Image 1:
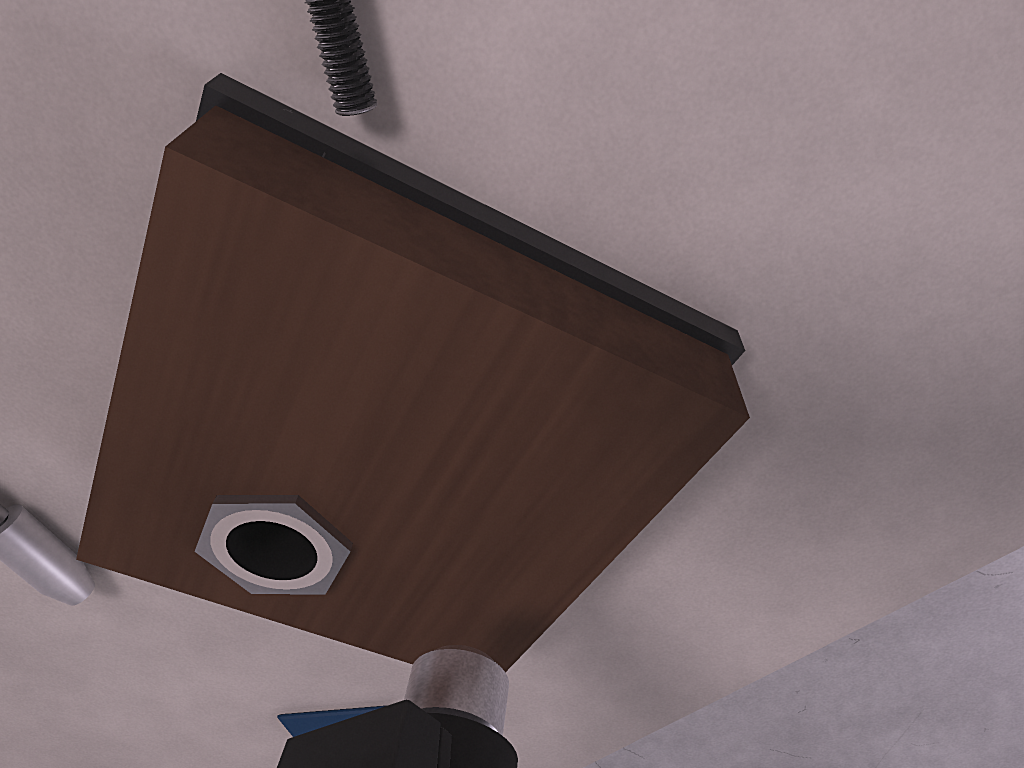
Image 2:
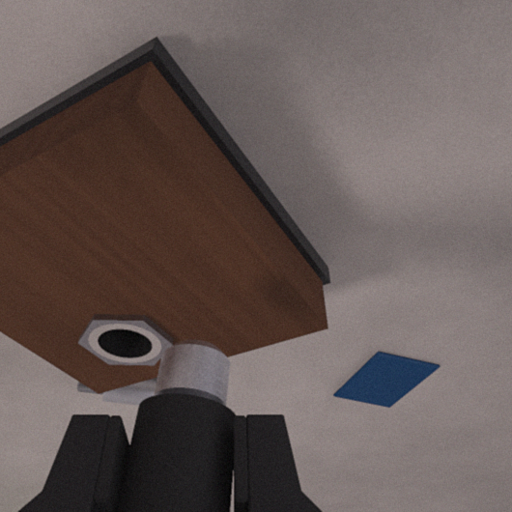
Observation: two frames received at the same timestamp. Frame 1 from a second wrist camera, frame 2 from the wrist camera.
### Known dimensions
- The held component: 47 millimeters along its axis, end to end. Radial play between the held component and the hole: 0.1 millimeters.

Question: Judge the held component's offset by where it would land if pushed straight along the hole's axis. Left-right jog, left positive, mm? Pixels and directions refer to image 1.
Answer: 35.1 mm
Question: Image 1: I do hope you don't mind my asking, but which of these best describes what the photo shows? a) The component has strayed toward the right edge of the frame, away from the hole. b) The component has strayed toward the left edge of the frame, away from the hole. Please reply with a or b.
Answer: a
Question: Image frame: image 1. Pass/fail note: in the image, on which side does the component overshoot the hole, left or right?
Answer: Right
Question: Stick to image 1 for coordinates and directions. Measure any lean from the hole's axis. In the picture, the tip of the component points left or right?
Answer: right
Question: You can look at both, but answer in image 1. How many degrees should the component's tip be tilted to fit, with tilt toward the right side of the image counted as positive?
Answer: -4°
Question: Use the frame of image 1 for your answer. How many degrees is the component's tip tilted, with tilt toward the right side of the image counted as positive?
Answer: 4°
